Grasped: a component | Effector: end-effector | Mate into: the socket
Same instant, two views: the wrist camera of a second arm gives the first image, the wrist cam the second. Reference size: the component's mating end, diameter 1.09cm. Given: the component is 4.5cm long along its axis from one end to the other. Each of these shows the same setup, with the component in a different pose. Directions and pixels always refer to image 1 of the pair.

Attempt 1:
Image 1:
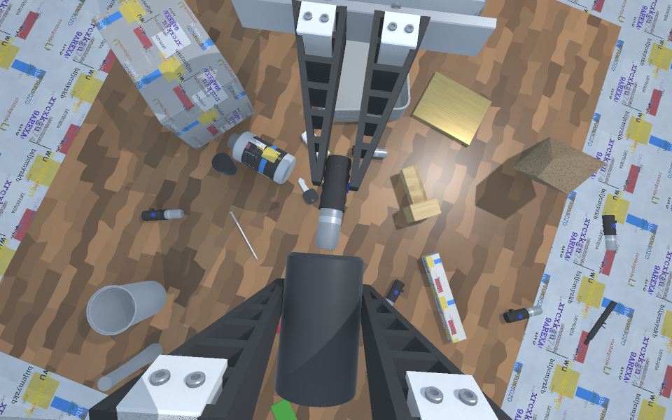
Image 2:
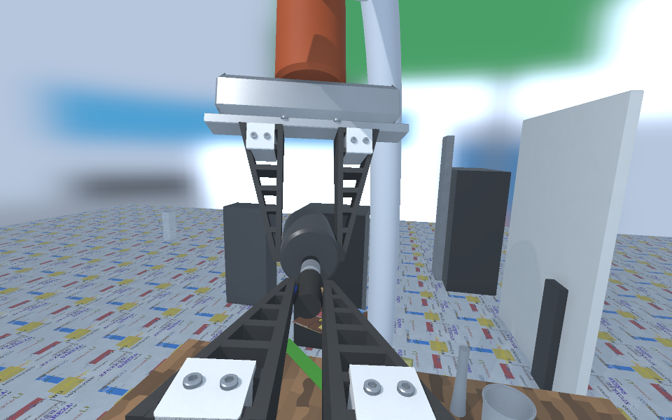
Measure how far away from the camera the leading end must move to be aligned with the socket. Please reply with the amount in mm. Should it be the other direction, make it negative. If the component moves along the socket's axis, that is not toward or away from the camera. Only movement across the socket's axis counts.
0
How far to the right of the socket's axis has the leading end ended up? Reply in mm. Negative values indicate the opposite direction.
0
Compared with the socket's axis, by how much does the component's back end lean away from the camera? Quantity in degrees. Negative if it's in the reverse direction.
0
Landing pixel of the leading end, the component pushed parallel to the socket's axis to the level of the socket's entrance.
x=325, y=254

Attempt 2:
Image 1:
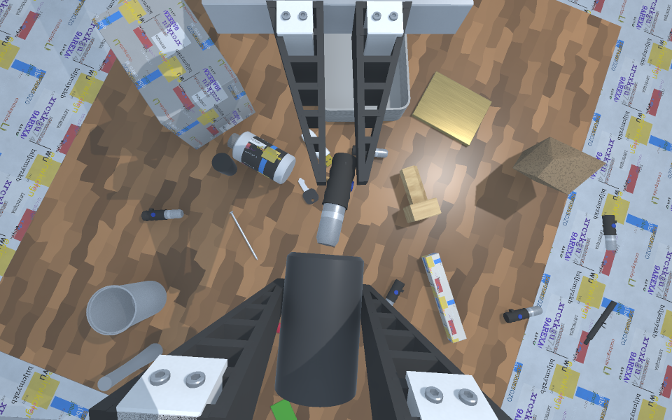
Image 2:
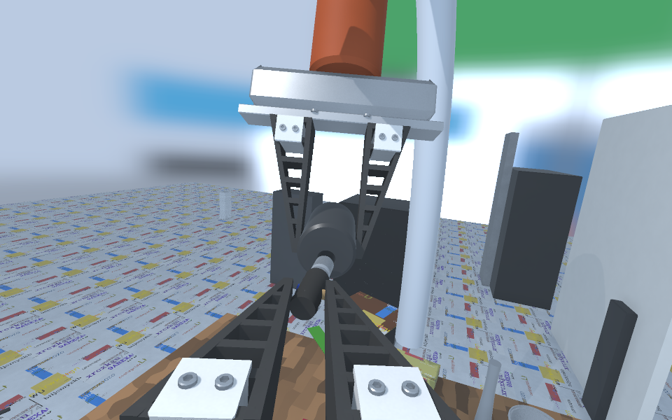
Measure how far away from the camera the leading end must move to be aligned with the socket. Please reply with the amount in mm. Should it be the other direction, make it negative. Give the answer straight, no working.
0
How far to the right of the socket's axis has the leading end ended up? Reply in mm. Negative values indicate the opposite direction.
0
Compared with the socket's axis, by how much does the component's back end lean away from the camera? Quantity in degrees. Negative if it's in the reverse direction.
4
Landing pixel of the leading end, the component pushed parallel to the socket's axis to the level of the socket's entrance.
x=325, y=254

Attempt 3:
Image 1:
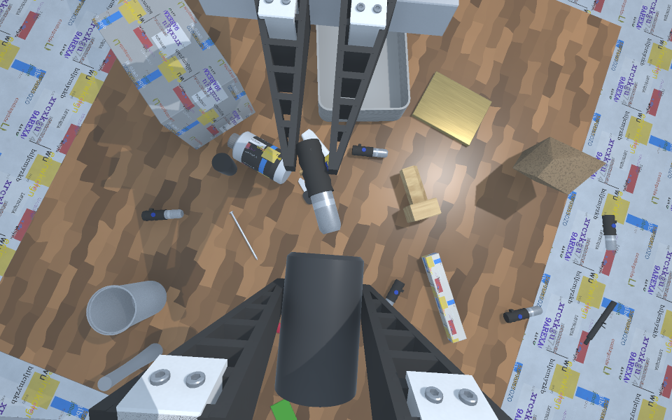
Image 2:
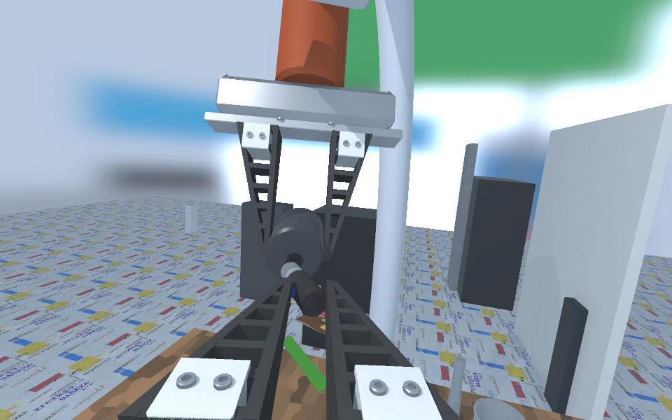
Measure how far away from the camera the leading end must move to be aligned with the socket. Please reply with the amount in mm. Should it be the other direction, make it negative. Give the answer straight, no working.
-1
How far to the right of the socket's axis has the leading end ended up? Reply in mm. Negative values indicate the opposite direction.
2
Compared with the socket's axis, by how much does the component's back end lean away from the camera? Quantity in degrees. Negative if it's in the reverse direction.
-4
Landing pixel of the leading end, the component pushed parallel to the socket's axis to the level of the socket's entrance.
x=329, y=254

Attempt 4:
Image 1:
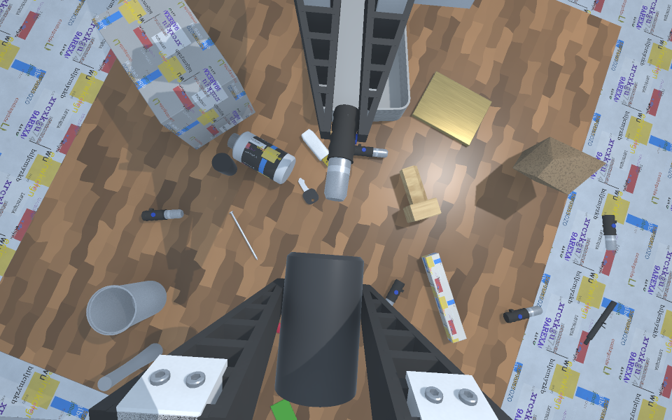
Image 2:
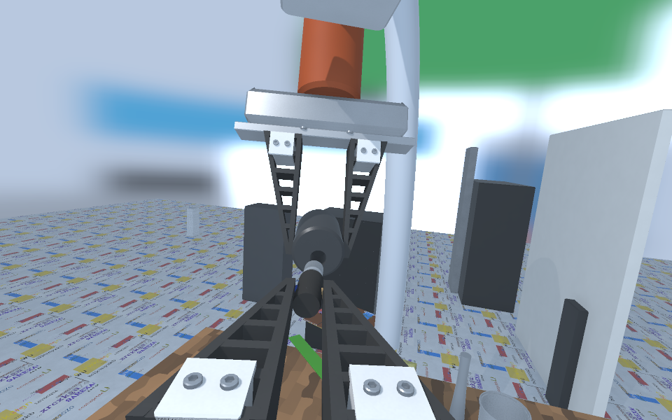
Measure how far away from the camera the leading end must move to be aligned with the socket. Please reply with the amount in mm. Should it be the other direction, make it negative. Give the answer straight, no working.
4
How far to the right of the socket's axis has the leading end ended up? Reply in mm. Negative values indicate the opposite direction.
2
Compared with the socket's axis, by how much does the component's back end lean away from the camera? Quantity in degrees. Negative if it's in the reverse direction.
-1
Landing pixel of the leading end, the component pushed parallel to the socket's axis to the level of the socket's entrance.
x=330, y=254

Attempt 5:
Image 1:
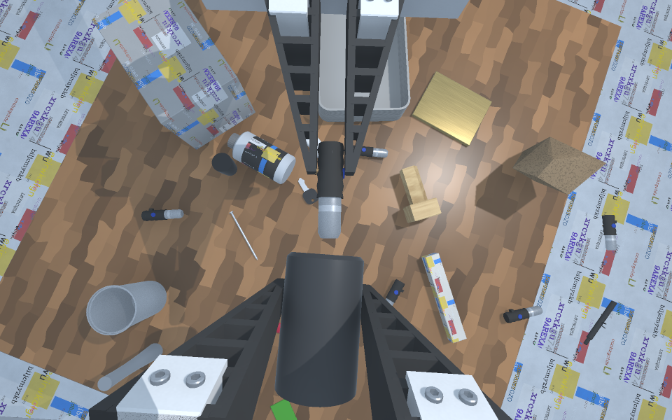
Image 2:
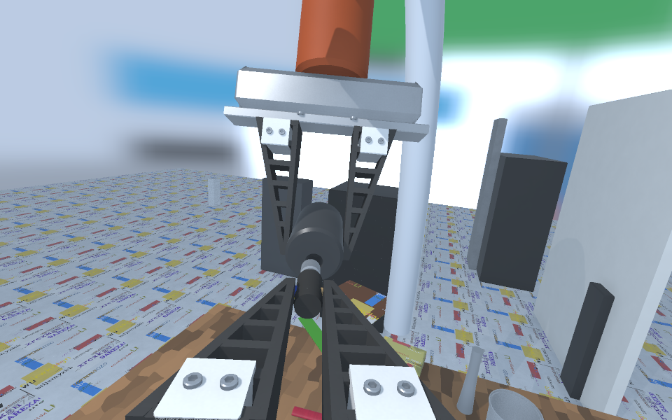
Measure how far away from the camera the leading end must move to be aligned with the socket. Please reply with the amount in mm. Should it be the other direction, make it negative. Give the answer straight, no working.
1
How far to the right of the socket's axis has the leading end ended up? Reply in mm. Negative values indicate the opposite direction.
1
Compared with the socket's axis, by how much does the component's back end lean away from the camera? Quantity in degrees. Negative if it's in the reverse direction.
-5
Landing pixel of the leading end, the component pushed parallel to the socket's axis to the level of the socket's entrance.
x=327, y=254
